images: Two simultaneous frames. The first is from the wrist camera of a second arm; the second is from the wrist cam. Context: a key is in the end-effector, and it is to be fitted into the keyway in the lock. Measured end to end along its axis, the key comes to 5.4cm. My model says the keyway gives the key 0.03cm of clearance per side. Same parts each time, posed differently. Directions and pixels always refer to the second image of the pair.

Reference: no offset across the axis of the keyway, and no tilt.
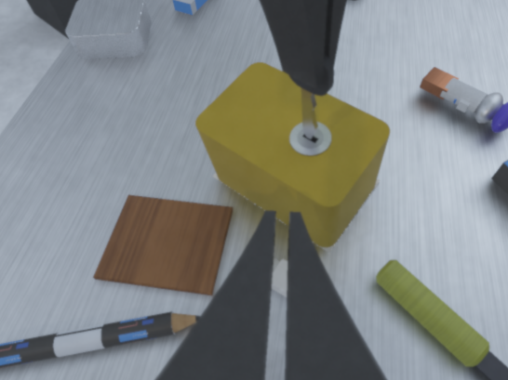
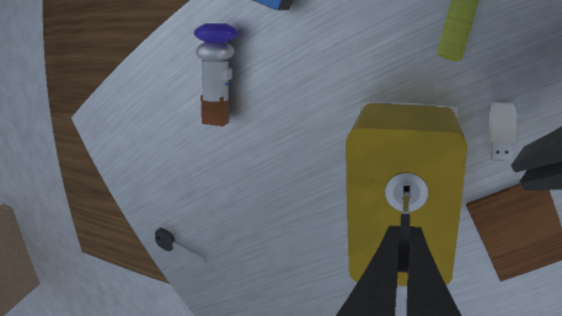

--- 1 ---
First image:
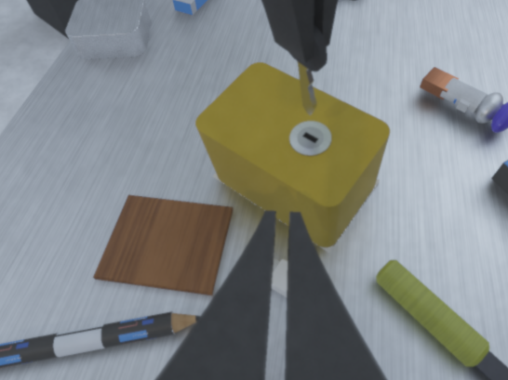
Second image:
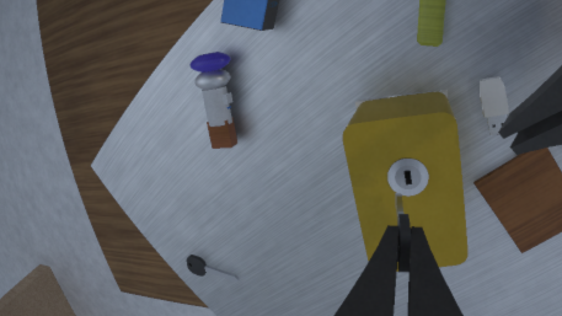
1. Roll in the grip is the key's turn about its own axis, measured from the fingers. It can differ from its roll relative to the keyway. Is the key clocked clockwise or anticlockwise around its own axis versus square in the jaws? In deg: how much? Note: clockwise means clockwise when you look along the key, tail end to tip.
0°
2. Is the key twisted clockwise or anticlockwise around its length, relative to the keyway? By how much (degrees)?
clockwise, 10°
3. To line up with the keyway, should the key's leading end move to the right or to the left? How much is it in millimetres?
right, 4.3 mm
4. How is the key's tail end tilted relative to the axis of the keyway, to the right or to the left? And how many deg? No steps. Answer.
right, 5°
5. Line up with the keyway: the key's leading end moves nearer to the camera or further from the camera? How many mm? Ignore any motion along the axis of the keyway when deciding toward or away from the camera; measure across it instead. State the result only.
nearer, 4.4 mm

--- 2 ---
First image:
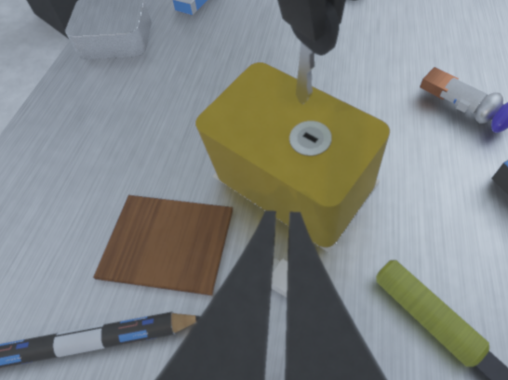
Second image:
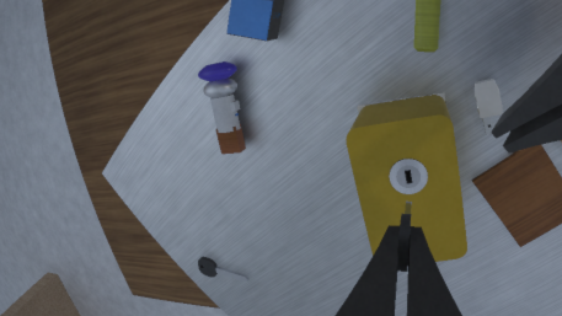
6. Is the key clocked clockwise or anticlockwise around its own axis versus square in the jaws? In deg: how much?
0°
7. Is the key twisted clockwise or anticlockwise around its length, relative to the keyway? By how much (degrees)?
clockwise, 12°
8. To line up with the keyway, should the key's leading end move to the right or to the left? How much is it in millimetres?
left, 0.7 mm
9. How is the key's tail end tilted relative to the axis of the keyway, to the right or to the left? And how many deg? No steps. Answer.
left, 2°
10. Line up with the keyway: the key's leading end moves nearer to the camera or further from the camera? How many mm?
nearer, 3.8 mm
